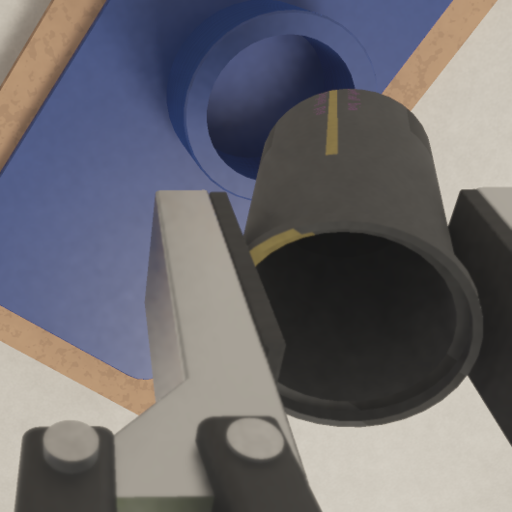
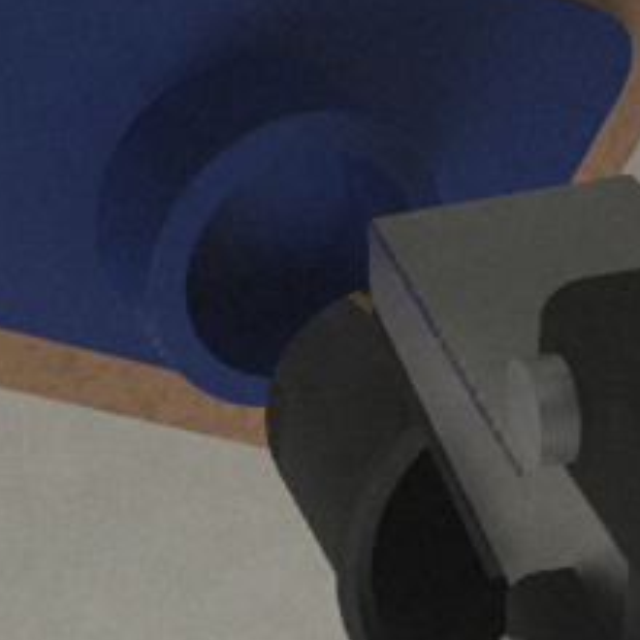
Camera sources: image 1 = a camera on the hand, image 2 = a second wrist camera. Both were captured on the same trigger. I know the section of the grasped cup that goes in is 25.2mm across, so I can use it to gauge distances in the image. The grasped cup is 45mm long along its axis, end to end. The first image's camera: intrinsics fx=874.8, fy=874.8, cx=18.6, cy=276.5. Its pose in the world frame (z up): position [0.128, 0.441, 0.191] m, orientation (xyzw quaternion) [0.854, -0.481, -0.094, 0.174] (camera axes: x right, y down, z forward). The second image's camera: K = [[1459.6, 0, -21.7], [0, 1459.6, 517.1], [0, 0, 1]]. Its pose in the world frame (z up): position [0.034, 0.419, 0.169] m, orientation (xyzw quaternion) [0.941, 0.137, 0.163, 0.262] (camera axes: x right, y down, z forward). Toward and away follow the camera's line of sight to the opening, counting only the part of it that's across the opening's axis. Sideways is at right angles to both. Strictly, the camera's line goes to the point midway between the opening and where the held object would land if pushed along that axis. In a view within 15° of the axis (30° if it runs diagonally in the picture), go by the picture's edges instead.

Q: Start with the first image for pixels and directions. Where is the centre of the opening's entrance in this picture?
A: (281, 110)

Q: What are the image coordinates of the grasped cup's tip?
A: (343, 164)

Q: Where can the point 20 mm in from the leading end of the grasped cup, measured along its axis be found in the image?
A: (342, 227)

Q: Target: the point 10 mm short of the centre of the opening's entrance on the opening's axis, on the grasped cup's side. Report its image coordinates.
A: (297, 122)

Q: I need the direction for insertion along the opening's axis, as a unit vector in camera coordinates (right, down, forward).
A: [-0.01, -0.39, 0.92]

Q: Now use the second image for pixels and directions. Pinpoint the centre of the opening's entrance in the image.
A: (300, 269)

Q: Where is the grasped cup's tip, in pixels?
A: (393, 410)

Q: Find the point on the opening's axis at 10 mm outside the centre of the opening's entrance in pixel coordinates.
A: (339, 306)

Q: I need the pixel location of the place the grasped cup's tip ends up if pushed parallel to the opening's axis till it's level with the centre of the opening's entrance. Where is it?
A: (279, 293)

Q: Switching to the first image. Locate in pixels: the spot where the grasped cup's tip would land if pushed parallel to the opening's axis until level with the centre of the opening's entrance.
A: (291, 124)

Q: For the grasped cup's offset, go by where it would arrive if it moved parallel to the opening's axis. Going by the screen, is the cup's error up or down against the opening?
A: The error is down on the screen.

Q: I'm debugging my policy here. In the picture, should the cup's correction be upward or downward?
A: Upward

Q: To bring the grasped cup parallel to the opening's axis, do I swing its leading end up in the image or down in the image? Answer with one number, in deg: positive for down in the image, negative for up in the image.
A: 11

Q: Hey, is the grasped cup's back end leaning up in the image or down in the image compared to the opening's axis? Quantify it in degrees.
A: 11° down

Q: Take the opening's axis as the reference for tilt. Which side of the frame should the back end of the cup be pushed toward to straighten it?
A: Right

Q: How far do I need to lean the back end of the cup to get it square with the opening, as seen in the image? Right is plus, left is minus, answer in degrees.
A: 18°

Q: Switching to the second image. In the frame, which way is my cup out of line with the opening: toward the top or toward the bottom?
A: bottom

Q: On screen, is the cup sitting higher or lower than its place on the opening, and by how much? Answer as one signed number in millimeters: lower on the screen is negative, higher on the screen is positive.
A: -3.5 mm

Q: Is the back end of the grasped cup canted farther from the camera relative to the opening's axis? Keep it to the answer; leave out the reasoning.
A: no
